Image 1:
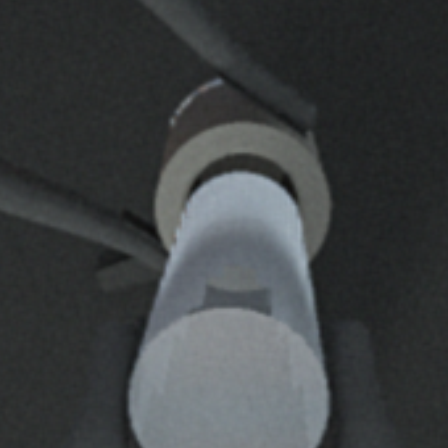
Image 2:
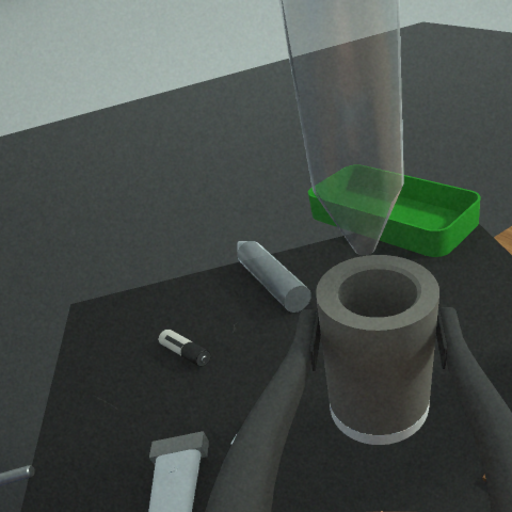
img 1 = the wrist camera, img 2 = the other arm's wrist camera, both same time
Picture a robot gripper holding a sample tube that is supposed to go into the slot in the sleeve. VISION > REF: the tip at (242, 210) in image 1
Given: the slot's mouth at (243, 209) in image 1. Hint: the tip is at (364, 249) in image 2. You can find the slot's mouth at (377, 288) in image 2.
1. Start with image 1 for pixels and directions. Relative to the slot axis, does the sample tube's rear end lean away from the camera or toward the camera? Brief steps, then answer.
If it were straight, the sample tube would be seen about 17° from end-on
It's seen about 12° from end-on
Its rear end leans 17 - 12 = 5° toward the camera, so its tip points away from the camera
Answer: Toward
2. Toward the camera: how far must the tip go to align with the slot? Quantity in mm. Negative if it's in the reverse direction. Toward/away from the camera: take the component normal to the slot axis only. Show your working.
Image 1: tip at (242, 210), slot at (243, 209)
Image 2: tip at (364, 249), slot at (377, 288)
Let g be the gap along the axis, d the offset away from image 1's camera, and s the offset to the right in image 1
s ≈ -0.2 mm
In image 1 it looks 0.3 mm out along the axis: 0.28 g + 0.96 d = 0.3
In image 2 it looks 13.0 mm out along the axis: 0.79 g + 0.37 d + 0.48 s = 13.0
Solving: g = 19.0 mm, d = -5.2 mm
Answer: -5.2
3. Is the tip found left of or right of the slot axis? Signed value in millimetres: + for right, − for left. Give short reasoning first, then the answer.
Tip at (242, 210), slot at (243, 209)
Gap along the axis ≈ 18.9 mm
Pushed straight in, it lands at (241, 189)
Its miss has a component of 0.7 px left
Scale that way ≈ 3.98 px/mm
Offset = 0.7 / 3.98 = 0.2 mm
Answer: -0.2
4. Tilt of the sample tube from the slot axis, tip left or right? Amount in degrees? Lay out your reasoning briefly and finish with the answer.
Tip at (242, 210)
50 mm back along its center line: (238, 263)
If it were straight, that would be at (245, 283)
The difference has a component of 5.9 px left
At about 5.13 px/mm, that's 5.9 / 5.13 = 1.2 mm
Its rear end leans asin(1.2 / 50) = 1° that way, so its tip points right
Answer: Right, 1°
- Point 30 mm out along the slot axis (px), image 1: (244, 246)
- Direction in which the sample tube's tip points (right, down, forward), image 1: [0.00, -0.29, 0.96]
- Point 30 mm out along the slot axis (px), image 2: (376, 213)
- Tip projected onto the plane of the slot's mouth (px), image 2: (366, 294)
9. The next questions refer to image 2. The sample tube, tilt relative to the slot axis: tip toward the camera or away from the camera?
Away
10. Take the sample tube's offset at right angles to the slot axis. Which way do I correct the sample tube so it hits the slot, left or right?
right
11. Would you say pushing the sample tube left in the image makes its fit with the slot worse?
Yes
